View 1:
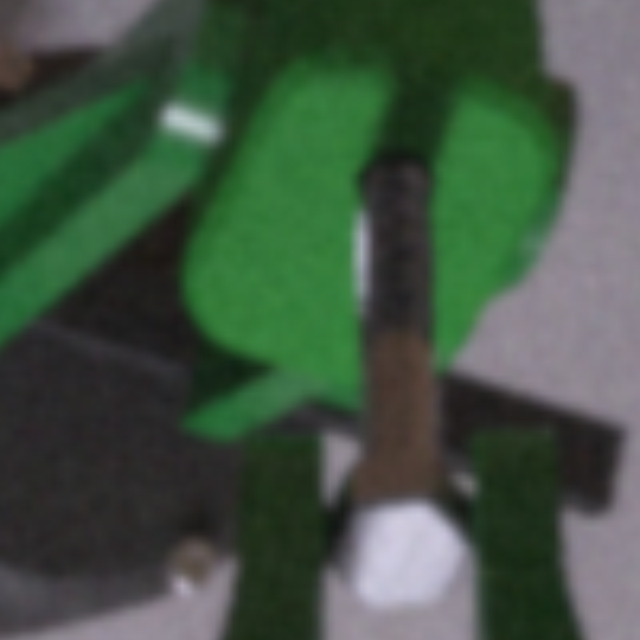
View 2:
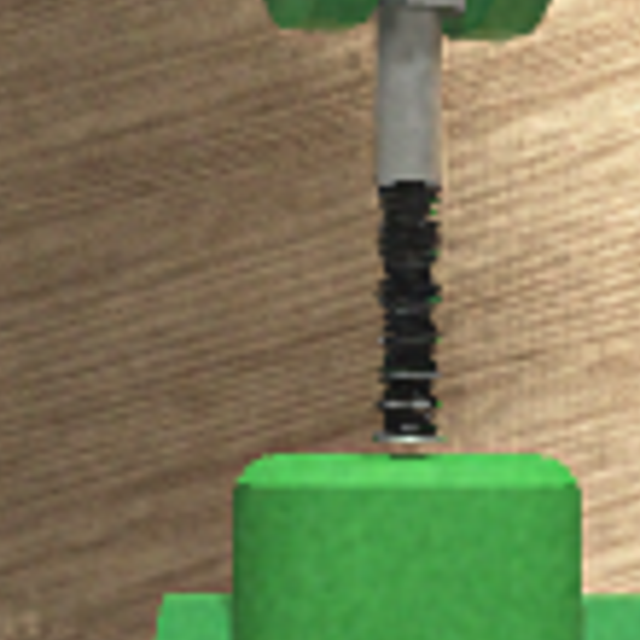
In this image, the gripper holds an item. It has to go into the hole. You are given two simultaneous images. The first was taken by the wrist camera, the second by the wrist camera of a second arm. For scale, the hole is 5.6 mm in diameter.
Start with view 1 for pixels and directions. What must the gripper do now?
It's lined up and straight, so guide it straight in.
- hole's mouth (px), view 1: [396, 181]
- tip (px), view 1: [396, 190]
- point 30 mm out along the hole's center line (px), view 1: [398, 521]
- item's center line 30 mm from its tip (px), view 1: [398, 533]
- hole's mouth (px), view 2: [408, 457]
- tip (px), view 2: [408, 442]
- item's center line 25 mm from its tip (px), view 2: [408, 58]
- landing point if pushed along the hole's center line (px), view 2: [408, 457]
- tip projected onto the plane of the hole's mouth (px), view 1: [396, 181]
